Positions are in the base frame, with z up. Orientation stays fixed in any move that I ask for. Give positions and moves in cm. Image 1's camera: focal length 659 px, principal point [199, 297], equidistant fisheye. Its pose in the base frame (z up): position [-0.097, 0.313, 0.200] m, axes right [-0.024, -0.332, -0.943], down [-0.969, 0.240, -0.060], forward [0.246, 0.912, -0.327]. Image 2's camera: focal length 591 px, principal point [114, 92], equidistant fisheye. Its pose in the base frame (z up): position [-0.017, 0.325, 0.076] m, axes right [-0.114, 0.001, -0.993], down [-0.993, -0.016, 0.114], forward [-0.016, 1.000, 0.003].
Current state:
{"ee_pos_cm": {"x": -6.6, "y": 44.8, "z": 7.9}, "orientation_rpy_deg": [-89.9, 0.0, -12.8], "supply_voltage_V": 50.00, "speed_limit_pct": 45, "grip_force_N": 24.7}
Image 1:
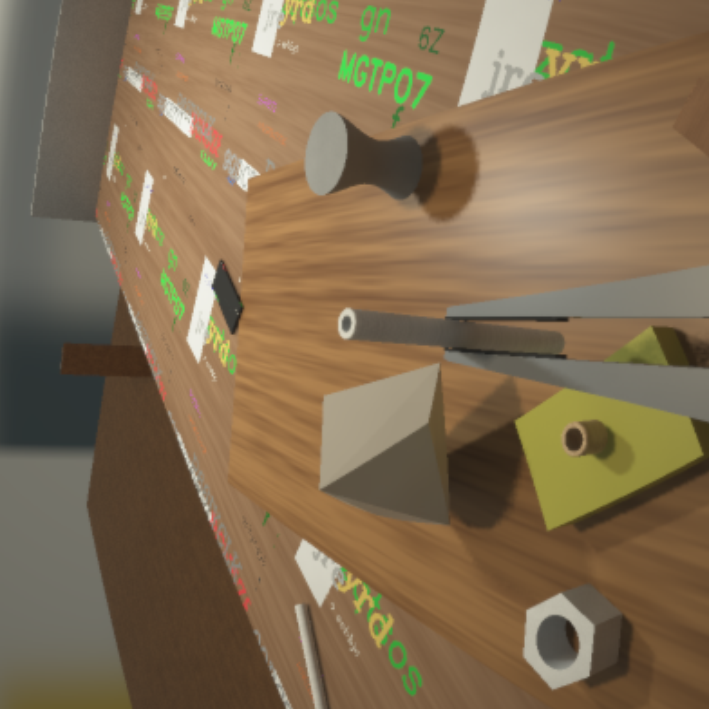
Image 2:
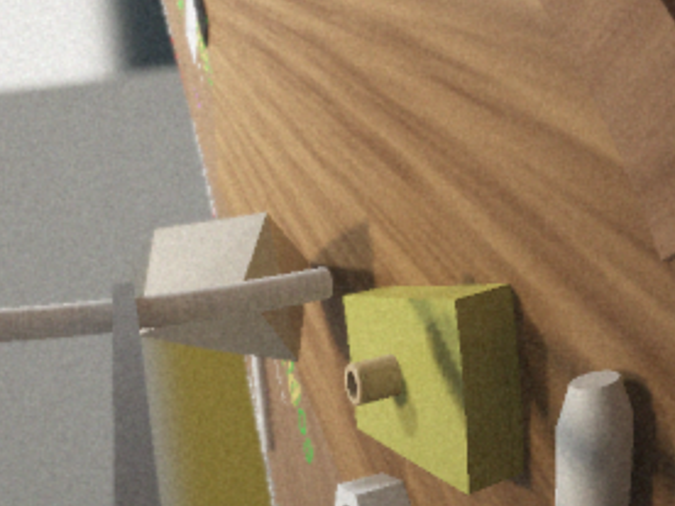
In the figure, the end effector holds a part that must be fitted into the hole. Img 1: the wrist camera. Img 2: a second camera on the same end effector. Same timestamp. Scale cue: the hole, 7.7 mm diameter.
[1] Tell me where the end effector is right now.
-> {"x": -6.6, "y": 44.8, "z": 7.9}

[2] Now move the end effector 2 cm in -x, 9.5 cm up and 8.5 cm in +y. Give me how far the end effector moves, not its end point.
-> {"x": -2.0, "y": 8.5, "z": 9.5}
